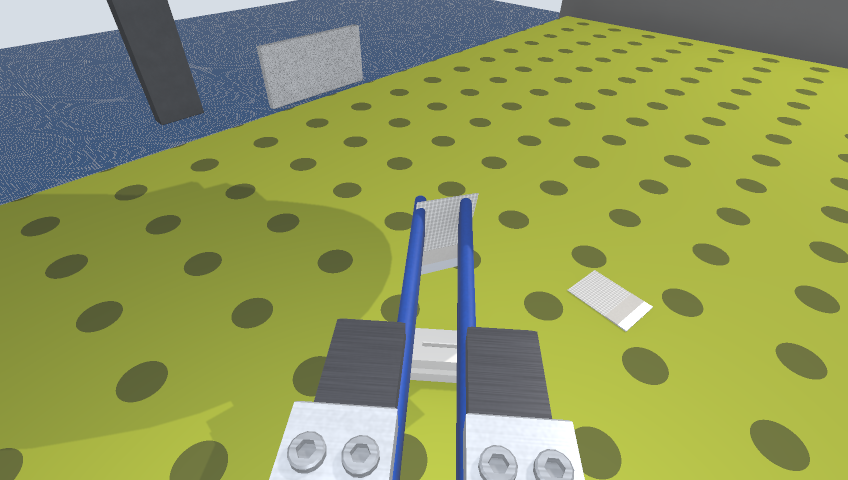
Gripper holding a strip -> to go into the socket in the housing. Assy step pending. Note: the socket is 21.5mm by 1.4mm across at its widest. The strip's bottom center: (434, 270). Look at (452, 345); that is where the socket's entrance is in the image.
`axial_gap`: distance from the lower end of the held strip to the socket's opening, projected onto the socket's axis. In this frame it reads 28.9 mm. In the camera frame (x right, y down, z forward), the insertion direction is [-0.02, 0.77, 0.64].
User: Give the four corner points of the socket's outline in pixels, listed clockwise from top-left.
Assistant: (423, 342), (482, 346), (482, 349), (422, 345)

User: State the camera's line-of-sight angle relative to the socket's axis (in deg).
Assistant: 37°

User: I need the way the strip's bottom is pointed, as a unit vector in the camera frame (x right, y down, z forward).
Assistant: [-0.13, 0.79, 0.61]

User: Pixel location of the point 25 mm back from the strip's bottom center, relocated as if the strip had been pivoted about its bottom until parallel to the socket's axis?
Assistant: (437, 209)

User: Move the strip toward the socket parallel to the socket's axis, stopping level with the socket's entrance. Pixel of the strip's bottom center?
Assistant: (432, 325)

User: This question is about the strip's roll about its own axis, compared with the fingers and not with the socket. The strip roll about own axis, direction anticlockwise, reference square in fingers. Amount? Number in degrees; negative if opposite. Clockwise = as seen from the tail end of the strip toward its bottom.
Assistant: 30

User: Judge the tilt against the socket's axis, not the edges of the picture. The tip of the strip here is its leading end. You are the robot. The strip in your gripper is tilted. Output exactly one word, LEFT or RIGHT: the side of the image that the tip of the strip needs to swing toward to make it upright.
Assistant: RIGHT

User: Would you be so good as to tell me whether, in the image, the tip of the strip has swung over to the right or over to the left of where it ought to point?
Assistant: It has swung 6° over to the left.

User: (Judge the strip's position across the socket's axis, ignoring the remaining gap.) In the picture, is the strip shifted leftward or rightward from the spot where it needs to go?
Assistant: It's shifted leftward.

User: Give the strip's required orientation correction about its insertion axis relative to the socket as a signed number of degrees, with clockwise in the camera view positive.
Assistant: 30°

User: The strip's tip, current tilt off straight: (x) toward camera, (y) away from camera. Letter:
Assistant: x

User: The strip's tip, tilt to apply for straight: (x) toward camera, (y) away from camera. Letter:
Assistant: y

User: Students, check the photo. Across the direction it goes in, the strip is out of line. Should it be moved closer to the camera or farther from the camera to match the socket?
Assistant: Closer

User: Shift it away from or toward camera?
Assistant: Toward

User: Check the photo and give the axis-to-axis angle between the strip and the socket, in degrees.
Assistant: 7°
